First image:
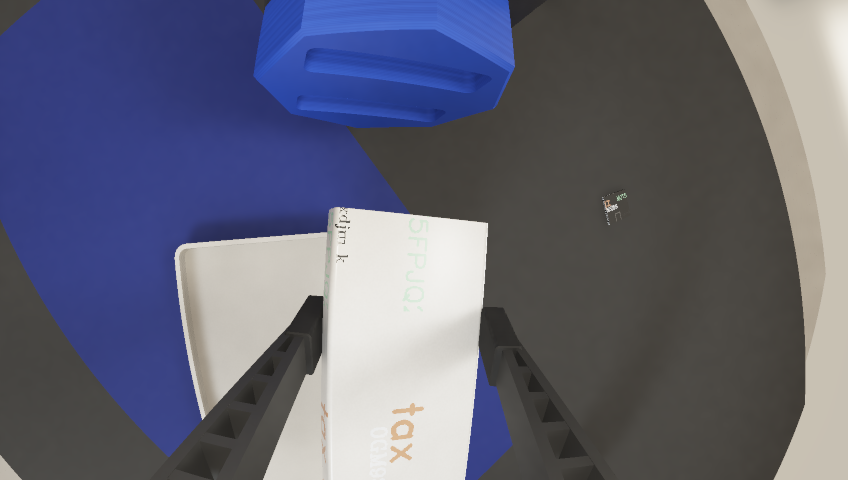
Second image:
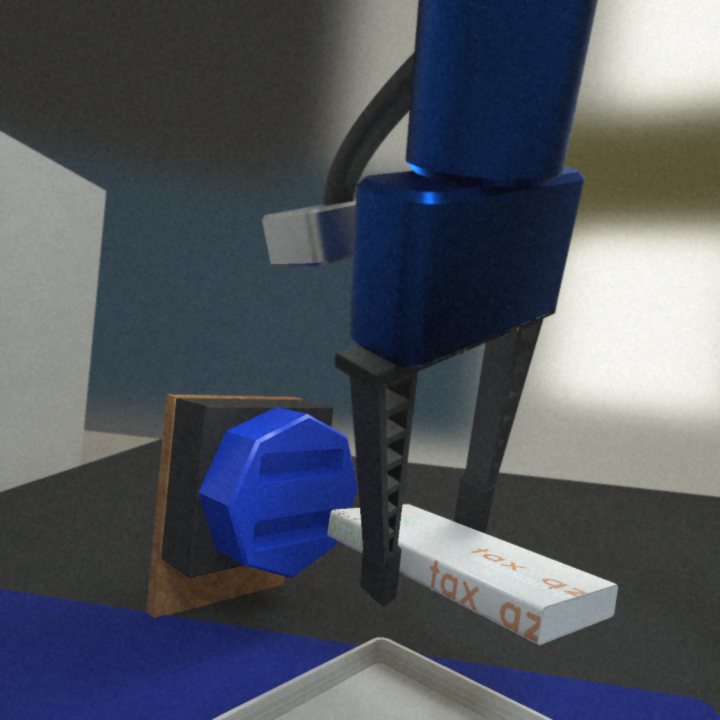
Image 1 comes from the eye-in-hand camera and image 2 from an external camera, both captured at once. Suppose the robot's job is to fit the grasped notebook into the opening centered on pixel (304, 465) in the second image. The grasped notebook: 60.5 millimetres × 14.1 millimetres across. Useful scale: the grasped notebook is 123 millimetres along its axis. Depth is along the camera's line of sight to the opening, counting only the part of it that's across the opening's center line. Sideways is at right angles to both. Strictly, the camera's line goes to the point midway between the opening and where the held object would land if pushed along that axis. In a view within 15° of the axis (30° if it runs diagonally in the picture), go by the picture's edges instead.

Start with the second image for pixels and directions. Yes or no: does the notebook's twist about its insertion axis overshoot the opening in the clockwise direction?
Yes
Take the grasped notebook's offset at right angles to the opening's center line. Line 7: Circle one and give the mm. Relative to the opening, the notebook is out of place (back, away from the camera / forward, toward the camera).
Back, away from the camera, 18.3 mm
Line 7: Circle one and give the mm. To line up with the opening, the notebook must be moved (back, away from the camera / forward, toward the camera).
Forward, toward the camera, 18.3 mm
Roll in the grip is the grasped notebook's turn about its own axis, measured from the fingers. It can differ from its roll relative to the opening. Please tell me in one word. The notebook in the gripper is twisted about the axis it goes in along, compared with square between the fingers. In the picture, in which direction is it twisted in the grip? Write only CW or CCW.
CW
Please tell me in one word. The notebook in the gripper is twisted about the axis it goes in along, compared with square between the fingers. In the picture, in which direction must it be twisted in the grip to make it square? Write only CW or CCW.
CCW
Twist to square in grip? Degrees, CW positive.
-22.7°
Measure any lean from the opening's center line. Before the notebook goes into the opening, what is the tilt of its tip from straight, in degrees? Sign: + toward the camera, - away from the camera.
-3.1°
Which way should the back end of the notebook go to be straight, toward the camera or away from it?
Away from the camera, by 3.1°.
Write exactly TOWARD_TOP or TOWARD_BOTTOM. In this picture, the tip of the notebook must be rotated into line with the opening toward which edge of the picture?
TOWARD_BOTTOM
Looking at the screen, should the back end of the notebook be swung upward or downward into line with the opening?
upward
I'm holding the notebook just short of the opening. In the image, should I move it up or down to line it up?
up
